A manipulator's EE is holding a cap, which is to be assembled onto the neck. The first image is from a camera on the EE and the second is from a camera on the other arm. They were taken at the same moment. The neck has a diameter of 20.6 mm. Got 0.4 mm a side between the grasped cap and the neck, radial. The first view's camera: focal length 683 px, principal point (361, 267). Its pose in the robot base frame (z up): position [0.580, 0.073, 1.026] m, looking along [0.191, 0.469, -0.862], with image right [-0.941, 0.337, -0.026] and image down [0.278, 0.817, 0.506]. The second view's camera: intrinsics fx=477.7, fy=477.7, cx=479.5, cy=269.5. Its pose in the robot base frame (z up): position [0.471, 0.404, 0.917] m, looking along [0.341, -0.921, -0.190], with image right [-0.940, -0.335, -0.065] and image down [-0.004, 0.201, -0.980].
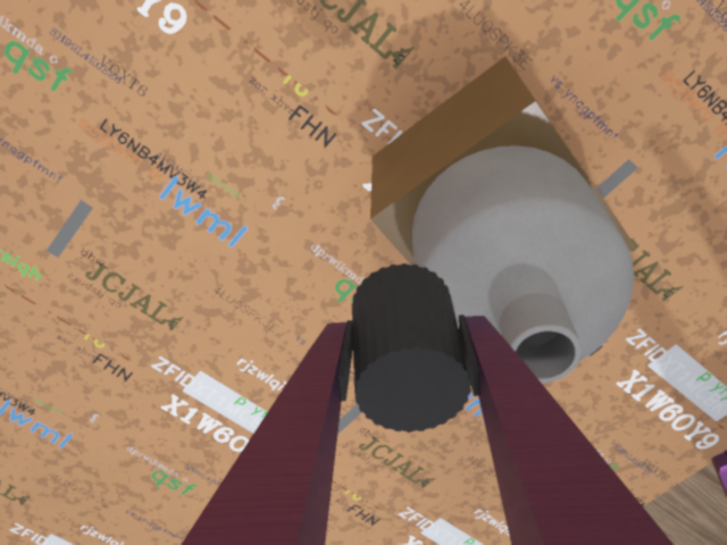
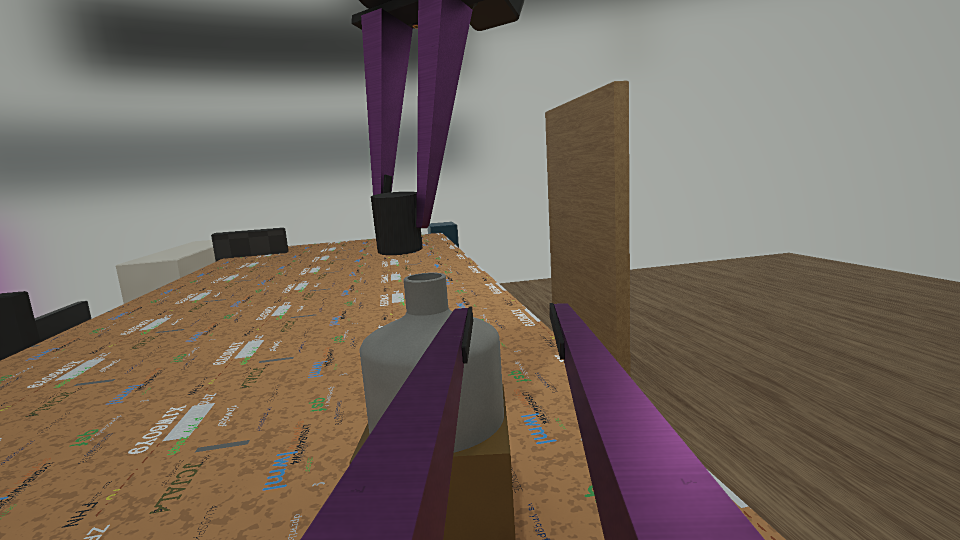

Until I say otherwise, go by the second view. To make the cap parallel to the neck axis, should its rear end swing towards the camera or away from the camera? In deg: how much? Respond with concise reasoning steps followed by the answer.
If it were straight, the cap would be seen about 82° from end-on
It's seen about 77° from end-on
Its rear end leans 82 - 77 = 5° towards the camera, so its leading end points away from the camera
So: Away, 5°
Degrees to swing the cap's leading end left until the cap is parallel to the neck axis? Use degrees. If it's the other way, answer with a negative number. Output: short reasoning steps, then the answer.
Leading end at (400, 249)
30 mm back along its center line: (394, 197)
If it were straight, that would be at (395, 196)
The difference has a component of 0.6 px left
At about 1.82 px/mm, that's 0.6 / 1.82 = 0.3 mm
Its rear end leans asin(0.3 / 30) = 1° that way, so its leading end points right
So: 1
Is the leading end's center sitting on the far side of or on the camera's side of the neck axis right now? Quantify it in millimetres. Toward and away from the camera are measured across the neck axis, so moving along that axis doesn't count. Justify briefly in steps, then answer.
The second view: leading end at (400, 249), neck at (424, 276)
The first view: leading end at (401, 304), neck at (544, 355)
Let g be the gap along the axis, d the offset away from the second view's camera, and s the offset to the right in the second view
s ≈ -11.3 mm
In the second view it looks 16.5 mm out along the axis: 0.98 g + 0.2 d = 16.5
In the first view it looks -22.2 mm out along the axis: 0.64 g - 0.69 d - 0.34 s = -22.2
Solving: g = 7.7 mm, d = 44.9 mm
So: Far side, 44.9 mm
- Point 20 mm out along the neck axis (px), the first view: (561, 403)
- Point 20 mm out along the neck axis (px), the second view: (421, 235)
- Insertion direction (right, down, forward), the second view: [0.06, 0.98, 0.19]
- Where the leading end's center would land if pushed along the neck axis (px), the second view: (401, 263)
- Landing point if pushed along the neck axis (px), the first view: (400, 288)
